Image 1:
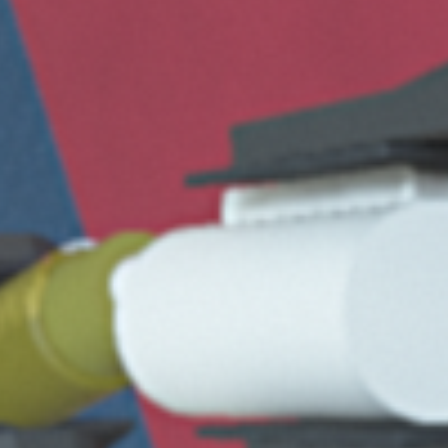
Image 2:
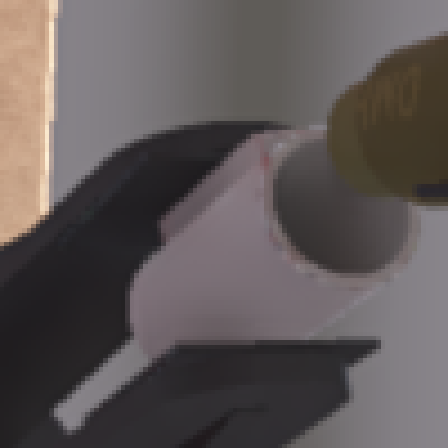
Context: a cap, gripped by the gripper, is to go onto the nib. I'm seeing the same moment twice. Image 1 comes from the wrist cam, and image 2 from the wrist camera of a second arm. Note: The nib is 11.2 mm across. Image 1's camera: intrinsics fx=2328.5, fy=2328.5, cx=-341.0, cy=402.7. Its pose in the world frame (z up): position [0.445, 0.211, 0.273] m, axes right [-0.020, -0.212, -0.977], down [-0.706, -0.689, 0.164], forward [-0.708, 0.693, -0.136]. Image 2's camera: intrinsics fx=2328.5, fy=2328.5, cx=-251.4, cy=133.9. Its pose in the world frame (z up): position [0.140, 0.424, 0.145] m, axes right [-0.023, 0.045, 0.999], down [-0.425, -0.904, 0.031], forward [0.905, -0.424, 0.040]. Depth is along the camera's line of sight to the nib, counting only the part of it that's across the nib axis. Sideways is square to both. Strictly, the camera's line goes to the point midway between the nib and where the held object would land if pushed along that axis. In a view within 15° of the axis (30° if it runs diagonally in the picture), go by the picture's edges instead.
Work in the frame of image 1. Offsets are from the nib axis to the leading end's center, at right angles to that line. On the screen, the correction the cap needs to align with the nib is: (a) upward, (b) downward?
(a) upward

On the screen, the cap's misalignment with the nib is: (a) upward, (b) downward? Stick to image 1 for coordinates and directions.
(b) downward

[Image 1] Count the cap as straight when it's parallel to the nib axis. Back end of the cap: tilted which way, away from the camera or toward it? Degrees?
Toward the camera, 7°

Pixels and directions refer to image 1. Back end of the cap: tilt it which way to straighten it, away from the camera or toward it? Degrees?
Away from the camera, 7°
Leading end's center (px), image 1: (198, 321)
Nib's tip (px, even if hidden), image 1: (172, 271)
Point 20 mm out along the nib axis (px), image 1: (307, 192)
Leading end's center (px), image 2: (341, 206)
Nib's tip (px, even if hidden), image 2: (351, 146)
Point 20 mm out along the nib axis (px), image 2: (245, 173)
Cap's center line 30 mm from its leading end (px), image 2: (205, 313)
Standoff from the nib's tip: 0.002 m
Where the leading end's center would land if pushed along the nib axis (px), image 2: (354, 203)
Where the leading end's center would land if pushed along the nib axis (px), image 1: (183, 329)

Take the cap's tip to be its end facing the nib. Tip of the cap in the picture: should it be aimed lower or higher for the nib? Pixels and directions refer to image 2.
lower

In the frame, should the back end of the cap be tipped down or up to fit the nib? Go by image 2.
up

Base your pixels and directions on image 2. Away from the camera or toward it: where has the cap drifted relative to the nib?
Toward it

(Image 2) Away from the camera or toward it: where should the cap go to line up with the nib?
Away from it
